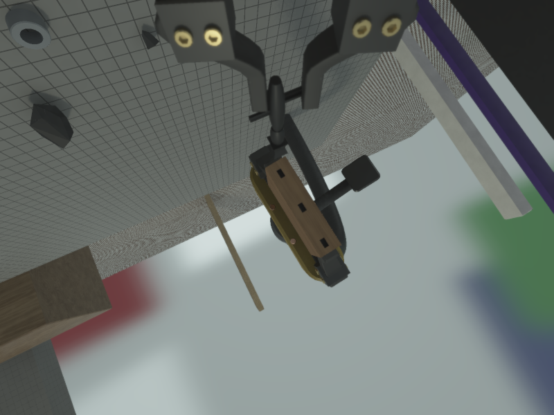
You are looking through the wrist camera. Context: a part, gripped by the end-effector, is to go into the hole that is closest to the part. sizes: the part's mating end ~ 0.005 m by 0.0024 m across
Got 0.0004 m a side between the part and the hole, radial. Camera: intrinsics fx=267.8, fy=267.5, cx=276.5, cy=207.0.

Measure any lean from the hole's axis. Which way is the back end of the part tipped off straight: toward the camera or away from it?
The back end is tipped away from the camera.
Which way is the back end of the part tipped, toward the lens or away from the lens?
Away from the lens
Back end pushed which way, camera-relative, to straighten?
Toward the camera.
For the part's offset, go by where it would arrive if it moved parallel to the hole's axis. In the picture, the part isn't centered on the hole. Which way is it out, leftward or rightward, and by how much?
Leftward, 1.8 mm
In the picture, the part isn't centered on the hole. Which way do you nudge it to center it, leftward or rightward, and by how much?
Rightward, 1.8 mm
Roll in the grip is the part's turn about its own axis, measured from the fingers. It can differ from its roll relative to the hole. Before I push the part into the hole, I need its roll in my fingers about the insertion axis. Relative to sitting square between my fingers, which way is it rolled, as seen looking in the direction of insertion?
Counterclockwise
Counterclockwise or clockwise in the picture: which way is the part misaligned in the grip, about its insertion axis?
counterclockwise
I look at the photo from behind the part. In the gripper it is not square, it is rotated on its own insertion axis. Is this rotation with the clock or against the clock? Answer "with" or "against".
against
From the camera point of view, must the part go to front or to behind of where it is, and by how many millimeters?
To front, 3.3 mm
